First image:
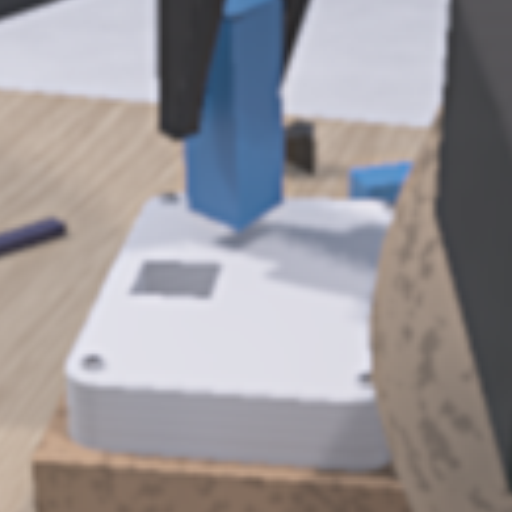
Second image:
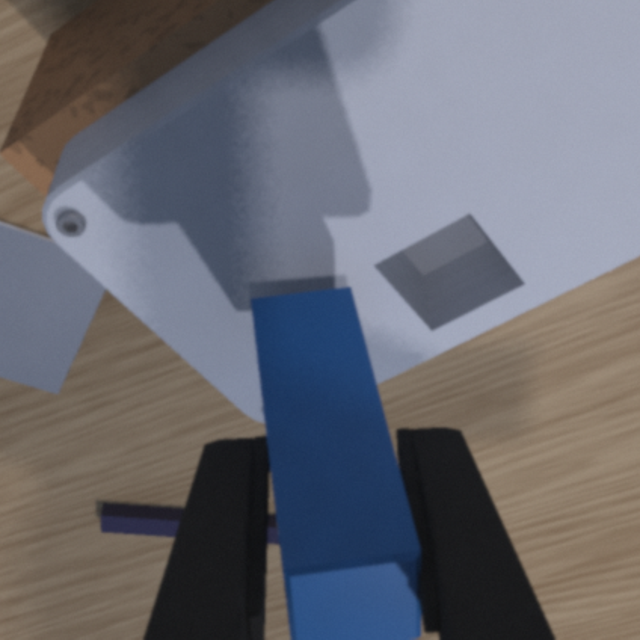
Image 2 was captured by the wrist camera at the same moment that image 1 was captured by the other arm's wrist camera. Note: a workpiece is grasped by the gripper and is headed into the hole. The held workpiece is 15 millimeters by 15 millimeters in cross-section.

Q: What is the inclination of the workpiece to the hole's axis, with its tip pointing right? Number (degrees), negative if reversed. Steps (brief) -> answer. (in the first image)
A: Tip at [235, 208]
30 mm back along its center line: [231, 85]
If it were straight, that would be at [233, 77]
The difference has a component of 3.3 px left
At about 4.8 px/mm, that's 3.3 / 4.8 = 0.7 mm
Its rear end leans asin(0.7 / 30) = 1° that way, so its tip points right
So: 1
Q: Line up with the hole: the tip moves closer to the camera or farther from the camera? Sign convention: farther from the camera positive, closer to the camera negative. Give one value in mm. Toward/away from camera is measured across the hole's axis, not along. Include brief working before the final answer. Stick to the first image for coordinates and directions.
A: The first image: tip at [235, 208], hole at [176, 278]
The second image: tip at [303, 329], hole at [450, 274]
Let g be the gap along the axis, d the offset away from the first image's camera, and s the offset to the right in the first image
s ≈ 12.9 mm
In the first image it looks 14.7 mm out along the axis: 0.9 g + 0.44 d - 0.01 s = 14.7
In the second image it looks -23.3 mm across the axis (right is positive): -0.84 d - 0.54 s = -23.3
Solving: g = 7.0 mm, d = 19.4 mm
So: -19.4
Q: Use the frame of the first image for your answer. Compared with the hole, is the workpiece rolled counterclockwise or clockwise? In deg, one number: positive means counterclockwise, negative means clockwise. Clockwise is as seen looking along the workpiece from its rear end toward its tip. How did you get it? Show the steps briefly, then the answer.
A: Across its tip, its midline runs from [211, 198] to [260, 218]
Matched to the hole, that would run from [204, 207] to [267, 210]
So it's rolled about 33° clockwise
So: -33
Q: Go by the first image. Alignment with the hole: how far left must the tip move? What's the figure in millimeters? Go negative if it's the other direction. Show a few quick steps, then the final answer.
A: Tip at [235, 208], hole at [176, 278]
Gap along the axis ≈ 7.1 mm
Pushed straight in, it lands at [236, 238]
Its miss has a component of 60.4 px right
Scale that way ≈ 4.7 px/mm
Offset = 60.4 / 4.7 = 12.9 mm
So: 12.9
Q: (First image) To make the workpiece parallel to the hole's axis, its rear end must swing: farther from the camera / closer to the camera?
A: farther
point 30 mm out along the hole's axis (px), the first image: [172, 143]
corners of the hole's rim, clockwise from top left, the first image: [144, 258], [223, 263], [210, 299], [127, 294]
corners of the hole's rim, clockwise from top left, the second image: [373, 265], [469, 213], [525, 284], [431, 331]
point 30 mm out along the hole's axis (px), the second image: [477, 422]
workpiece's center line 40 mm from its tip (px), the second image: [342, 539]
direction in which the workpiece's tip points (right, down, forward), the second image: [-0.11, -0.52, 0.85]
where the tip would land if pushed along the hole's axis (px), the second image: [303, 298]
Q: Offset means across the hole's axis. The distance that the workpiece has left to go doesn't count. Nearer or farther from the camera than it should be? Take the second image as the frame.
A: farther
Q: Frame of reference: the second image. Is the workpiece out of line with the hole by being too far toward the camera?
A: No
